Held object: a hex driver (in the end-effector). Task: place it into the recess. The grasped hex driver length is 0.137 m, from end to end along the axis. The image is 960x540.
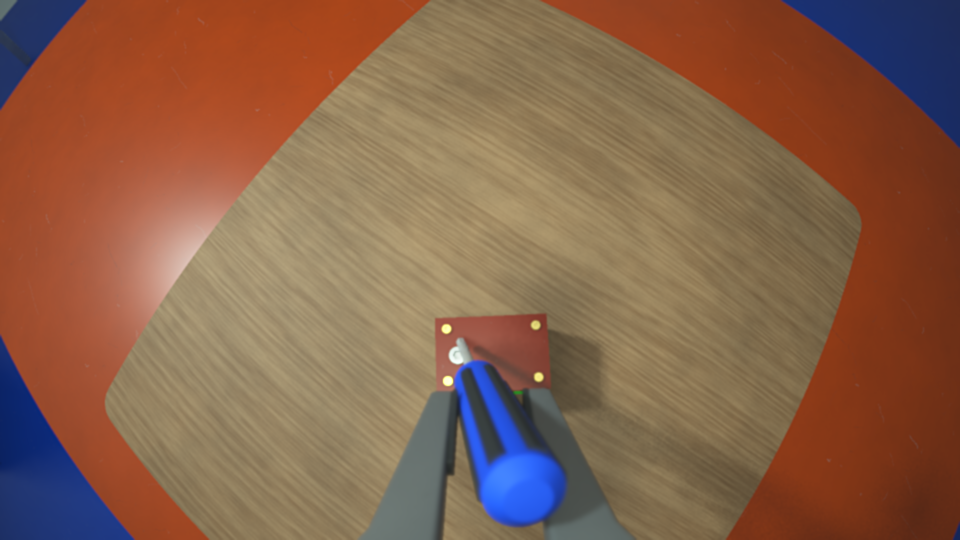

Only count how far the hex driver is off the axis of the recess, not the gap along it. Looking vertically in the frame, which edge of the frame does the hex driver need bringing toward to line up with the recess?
The bottom edge
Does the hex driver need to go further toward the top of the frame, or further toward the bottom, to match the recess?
Further toward the bottom
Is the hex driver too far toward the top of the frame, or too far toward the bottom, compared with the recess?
Too far toward the top
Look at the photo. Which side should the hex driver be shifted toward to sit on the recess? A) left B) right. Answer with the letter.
A
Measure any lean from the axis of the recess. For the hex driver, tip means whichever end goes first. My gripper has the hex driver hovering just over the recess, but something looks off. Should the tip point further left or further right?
Further right.
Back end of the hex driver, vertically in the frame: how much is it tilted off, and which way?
17.8°, down
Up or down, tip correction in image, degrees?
Down 17.8°
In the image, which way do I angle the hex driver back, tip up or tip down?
Tip down
